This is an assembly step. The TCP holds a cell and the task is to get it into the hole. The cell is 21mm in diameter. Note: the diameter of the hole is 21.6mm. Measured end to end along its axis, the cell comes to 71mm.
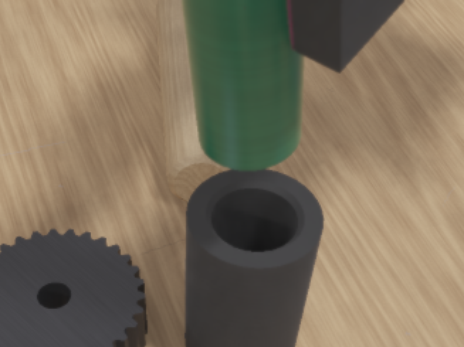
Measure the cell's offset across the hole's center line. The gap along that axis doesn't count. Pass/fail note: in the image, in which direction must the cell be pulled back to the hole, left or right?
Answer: Right
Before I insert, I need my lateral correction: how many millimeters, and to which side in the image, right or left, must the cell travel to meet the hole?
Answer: 3 mm, right
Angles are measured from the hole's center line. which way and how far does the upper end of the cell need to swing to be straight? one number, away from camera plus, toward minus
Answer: +4°
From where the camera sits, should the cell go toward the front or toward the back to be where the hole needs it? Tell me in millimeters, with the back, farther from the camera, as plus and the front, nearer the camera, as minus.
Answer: +8 mm
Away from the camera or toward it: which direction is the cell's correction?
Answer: Away from the camera.
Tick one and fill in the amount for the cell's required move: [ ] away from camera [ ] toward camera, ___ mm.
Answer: Away from camera, 8 mm
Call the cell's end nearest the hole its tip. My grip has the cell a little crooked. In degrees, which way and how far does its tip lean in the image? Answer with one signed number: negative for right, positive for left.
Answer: -6°
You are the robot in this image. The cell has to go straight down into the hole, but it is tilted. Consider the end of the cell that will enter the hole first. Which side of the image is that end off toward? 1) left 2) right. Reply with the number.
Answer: 2
